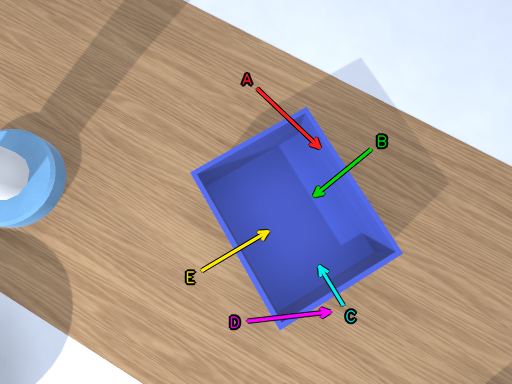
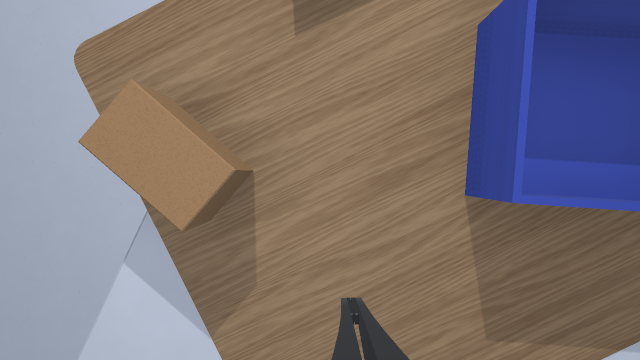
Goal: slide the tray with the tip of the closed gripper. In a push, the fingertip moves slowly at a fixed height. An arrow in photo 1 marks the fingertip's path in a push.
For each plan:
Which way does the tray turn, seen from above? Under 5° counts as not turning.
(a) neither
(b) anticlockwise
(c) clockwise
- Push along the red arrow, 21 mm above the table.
c
